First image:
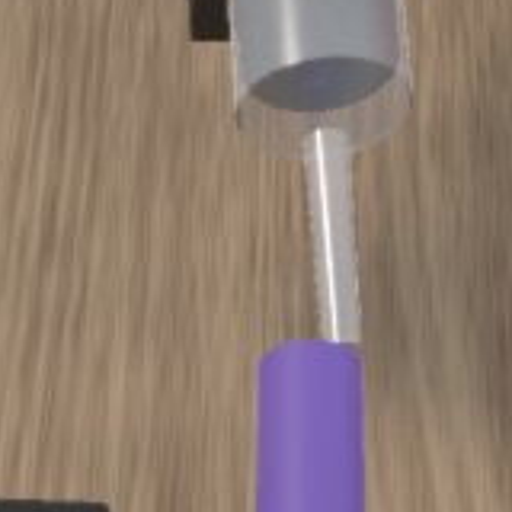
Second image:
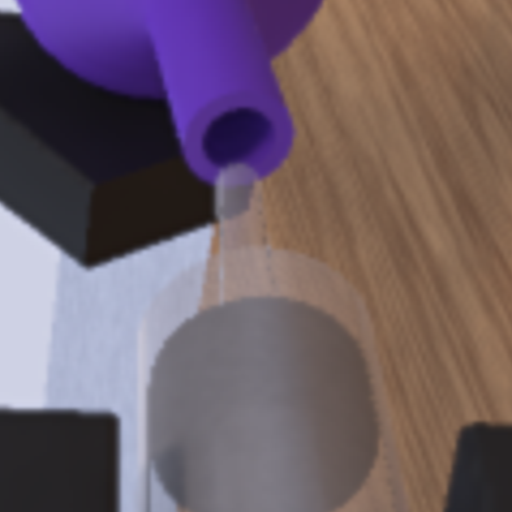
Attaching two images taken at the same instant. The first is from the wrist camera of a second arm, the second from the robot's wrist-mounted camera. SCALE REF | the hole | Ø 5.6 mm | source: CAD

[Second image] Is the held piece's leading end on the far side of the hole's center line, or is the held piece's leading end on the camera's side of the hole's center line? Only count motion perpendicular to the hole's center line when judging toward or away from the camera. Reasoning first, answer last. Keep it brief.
The second image: tip at (238, 182), hole at (238, 139)
The first image: tip at (342, 349), hole at (309, 367)
Let g be the gap along the axis, d the offset away from the second image's camera, and s the offset to the right in the second image
s ≈ -1.0 mm
In the second image it looks 3.1 mm out along the axis: 0.56 g + 0.83 d + 0.01 s = 3.1
In the first image it looks 1.4 mm out along the axis: 0.86 g - 0.24 d - 0.44 s = 1.4
Solving: g = 1.8 mm, d = 2.5 mm
Answer: far side
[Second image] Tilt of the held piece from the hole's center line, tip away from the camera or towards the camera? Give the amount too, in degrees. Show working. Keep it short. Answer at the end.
If it were straight, the held piece would be seen about 35° from end-on
It's seen about 29° from end-on
Its tail end leans 35 - 29 = 6° towards the camera, so its tip points away from the camera
Answer: 6° away
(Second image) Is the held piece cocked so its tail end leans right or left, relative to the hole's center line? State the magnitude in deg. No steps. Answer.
6° left
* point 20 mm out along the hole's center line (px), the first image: (308, 171)
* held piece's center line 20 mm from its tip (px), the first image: (325, 137)
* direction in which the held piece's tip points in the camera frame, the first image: [0.04, 0.97, -0.26]
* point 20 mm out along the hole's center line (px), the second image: (290, 298)
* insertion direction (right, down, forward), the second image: [-0.07, -0.66, 0.75]
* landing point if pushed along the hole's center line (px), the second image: (234, 170)
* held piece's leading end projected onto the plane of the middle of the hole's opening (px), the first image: (342, 368)
